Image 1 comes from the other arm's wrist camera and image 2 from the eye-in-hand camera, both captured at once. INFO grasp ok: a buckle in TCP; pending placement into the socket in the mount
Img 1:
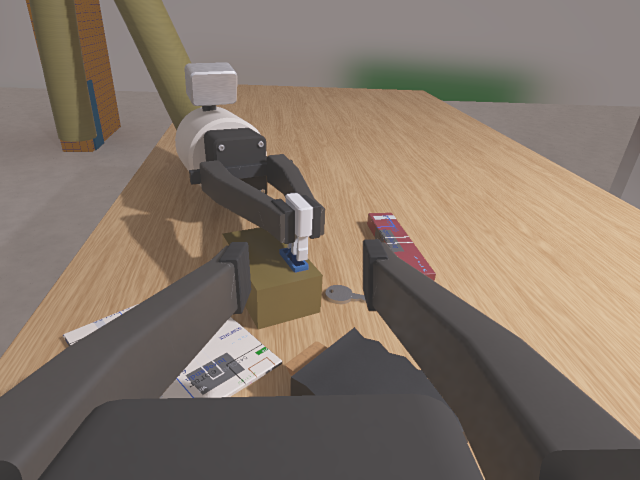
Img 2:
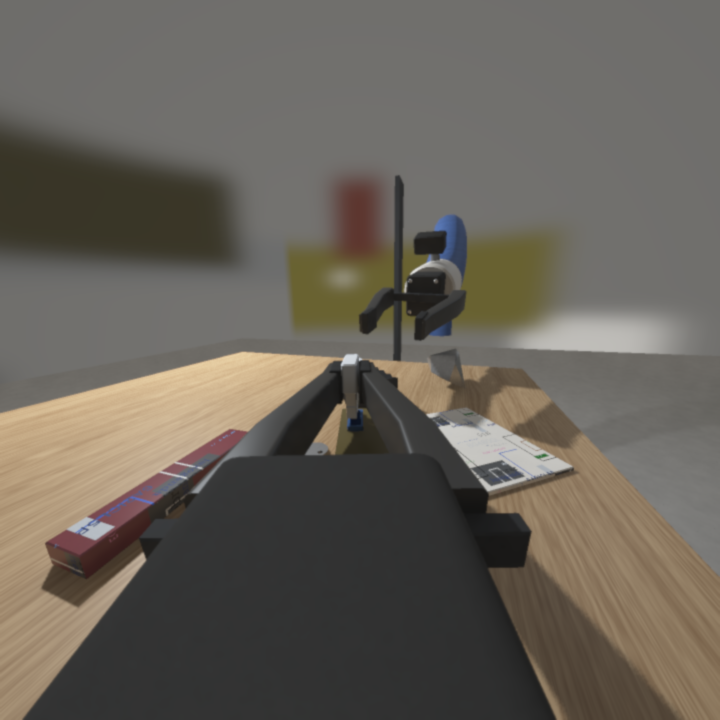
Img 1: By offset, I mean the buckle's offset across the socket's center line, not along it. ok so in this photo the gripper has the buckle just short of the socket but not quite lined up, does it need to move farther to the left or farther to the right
farther to the left
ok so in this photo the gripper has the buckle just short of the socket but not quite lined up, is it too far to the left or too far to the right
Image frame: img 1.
too far to the right
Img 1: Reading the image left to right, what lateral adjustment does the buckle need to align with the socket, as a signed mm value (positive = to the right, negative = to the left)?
-2 mm
